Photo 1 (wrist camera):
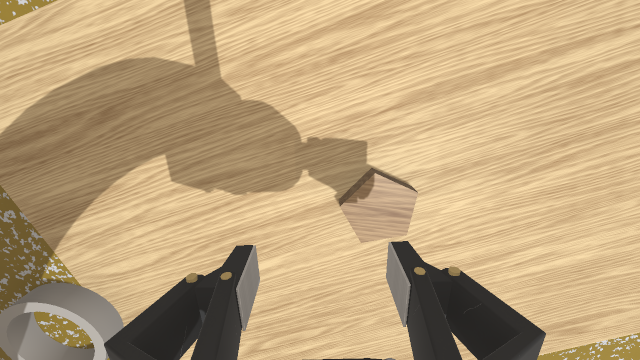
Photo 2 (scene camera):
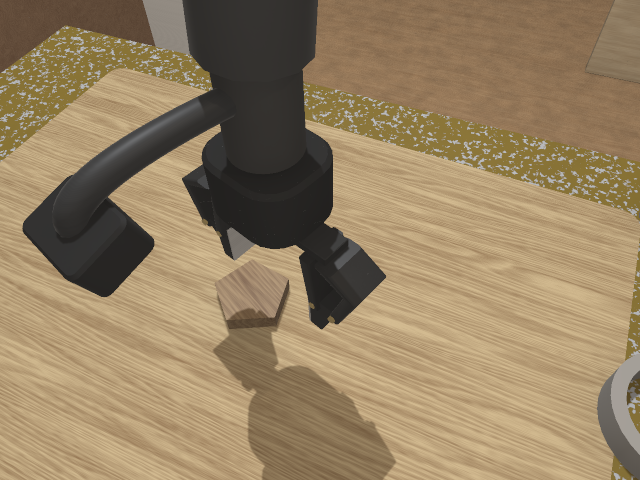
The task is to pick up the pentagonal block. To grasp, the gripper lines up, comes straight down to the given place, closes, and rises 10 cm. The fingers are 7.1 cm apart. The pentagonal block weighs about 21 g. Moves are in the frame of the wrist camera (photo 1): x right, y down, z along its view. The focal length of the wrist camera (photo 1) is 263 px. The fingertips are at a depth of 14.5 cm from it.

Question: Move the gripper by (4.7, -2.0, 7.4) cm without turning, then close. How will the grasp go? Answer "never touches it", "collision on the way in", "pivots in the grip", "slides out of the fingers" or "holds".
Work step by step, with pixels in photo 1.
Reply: Open fingertips: (335, 211) and (421, 209)
Their height above the table: 0.5 cm
Way in: clear.
The fingers overlap it by 0.9 cm from their tips.
Width at the pads: 5.9 cm
Once gripped, the pads press on it about 5° from head-on.
Weight: about 21 g
Center of mass: (378, 207), 0.3 cm horizontally from the middle of where it's gripped
The pads can hold that.
Answer: holds
